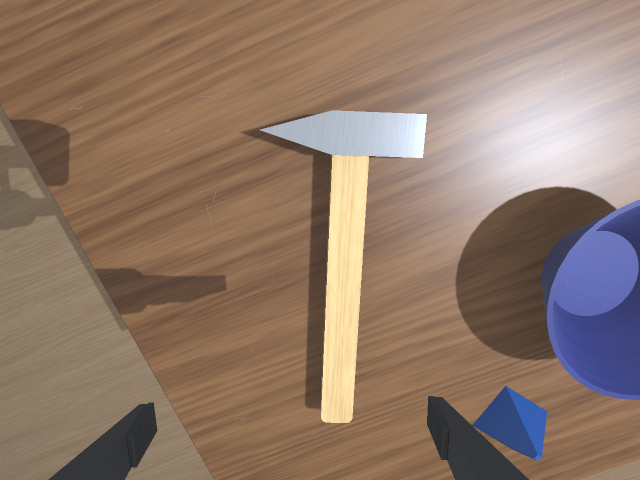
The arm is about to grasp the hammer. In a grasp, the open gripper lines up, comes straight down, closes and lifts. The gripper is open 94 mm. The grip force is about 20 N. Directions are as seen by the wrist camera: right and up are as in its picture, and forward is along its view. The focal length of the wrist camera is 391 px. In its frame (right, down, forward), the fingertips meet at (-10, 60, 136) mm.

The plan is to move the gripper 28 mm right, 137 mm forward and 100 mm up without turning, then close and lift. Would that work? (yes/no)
yes

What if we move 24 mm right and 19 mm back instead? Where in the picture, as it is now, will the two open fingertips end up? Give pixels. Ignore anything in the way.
(209, 444) and (523, 436)

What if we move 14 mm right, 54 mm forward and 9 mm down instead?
(232, 383) and (426, 379)
